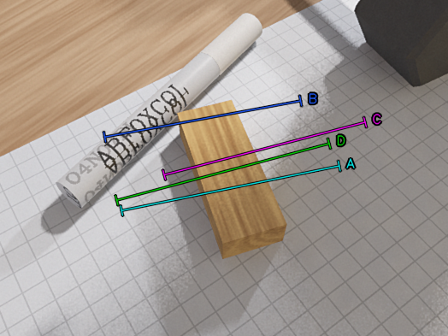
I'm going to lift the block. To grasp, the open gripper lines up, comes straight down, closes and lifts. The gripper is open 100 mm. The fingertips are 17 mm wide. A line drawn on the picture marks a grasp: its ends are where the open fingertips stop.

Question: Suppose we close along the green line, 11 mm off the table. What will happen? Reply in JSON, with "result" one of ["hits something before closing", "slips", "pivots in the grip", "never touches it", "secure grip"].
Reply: {"result": "secure grip"}
